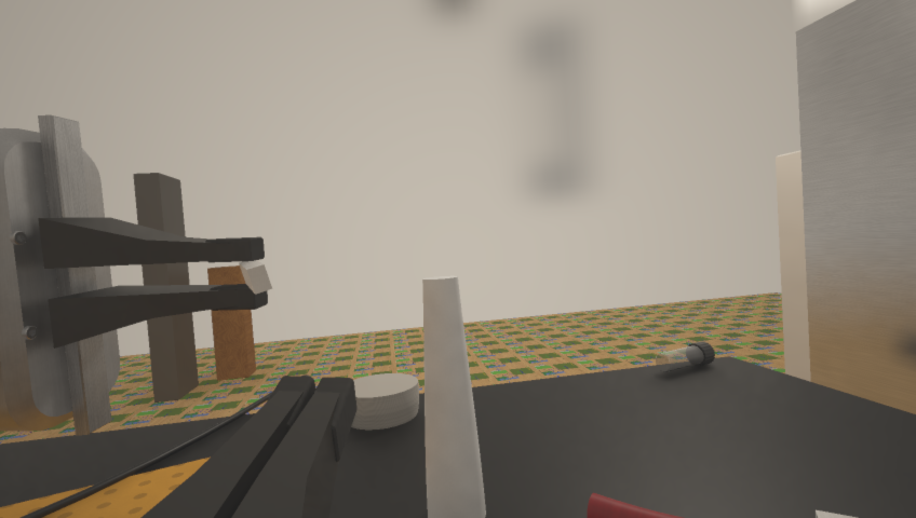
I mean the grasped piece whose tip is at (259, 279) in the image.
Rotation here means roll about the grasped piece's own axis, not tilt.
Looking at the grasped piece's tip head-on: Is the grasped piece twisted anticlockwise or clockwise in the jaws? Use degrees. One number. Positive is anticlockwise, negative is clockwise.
14
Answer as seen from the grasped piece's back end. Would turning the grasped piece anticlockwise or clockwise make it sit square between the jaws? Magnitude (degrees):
Anticlockwise, 14°
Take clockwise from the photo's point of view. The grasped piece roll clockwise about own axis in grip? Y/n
No
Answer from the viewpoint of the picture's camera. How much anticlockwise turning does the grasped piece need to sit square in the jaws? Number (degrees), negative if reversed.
-14
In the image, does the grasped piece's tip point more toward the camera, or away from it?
Toward
